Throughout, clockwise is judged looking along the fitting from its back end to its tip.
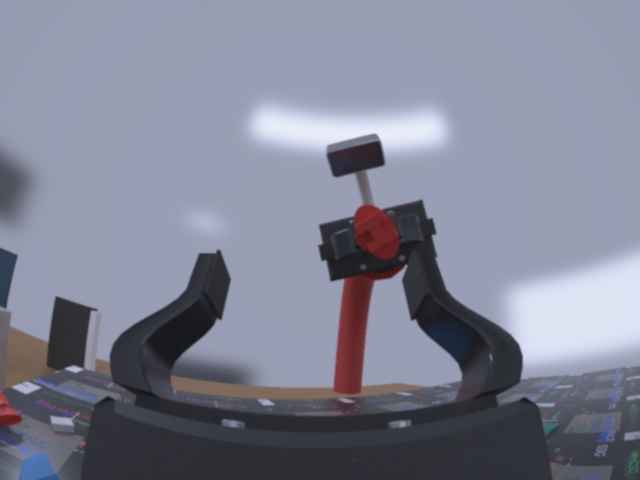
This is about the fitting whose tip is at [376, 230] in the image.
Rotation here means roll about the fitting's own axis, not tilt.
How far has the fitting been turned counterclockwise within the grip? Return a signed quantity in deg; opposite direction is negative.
-20
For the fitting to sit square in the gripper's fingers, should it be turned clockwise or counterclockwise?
Counterclockwise
